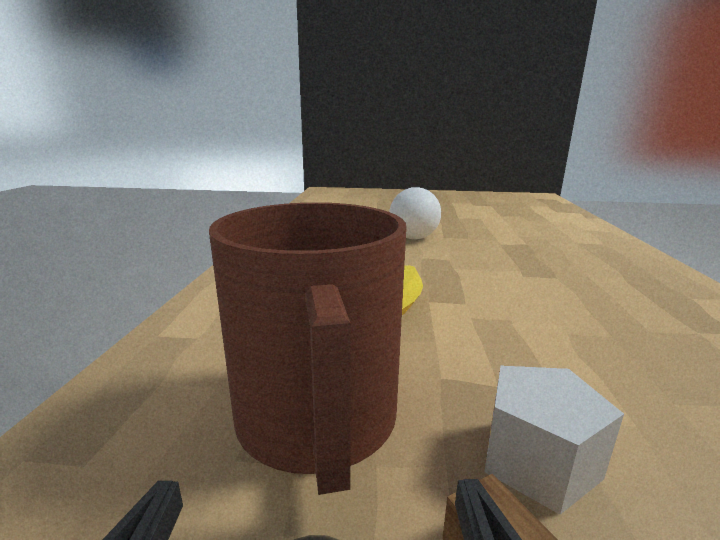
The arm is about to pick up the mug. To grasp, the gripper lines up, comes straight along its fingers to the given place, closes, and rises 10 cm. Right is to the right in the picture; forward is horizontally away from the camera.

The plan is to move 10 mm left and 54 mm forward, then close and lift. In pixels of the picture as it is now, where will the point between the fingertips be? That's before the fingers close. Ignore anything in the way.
[307, 382]

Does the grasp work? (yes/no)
yes

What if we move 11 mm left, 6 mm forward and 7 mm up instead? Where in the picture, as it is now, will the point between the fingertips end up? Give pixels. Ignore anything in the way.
[284, 460]

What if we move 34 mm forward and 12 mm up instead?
[327, 387]

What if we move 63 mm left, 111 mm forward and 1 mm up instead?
[223, 316]

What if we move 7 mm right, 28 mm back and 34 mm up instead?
[336, 490]
